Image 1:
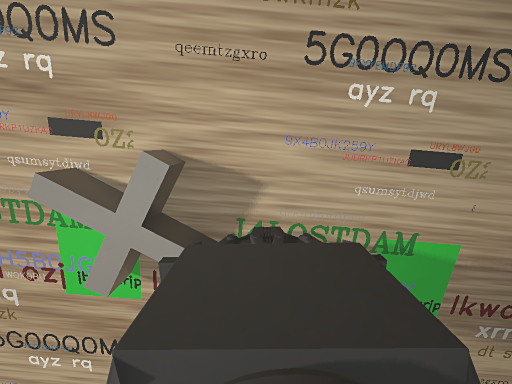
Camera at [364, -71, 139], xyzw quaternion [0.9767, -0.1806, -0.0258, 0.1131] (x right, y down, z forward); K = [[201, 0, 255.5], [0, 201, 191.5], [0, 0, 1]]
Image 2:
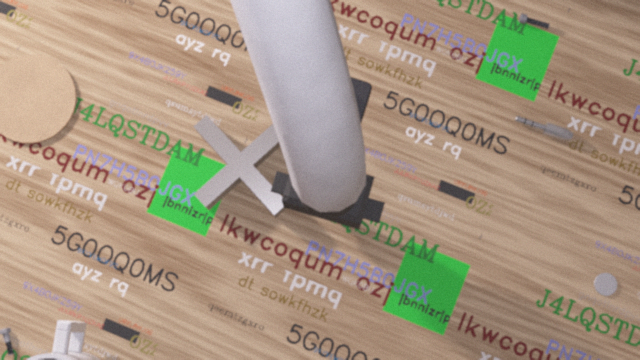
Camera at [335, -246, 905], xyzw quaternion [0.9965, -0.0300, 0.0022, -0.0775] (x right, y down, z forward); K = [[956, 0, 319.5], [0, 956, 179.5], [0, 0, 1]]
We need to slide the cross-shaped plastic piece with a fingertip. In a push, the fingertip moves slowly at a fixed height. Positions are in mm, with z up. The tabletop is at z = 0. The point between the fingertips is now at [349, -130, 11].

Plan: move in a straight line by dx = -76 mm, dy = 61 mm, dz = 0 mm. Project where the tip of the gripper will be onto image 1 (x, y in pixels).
[126, 191]

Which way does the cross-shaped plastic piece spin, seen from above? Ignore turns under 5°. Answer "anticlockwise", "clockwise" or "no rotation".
anticlockwise
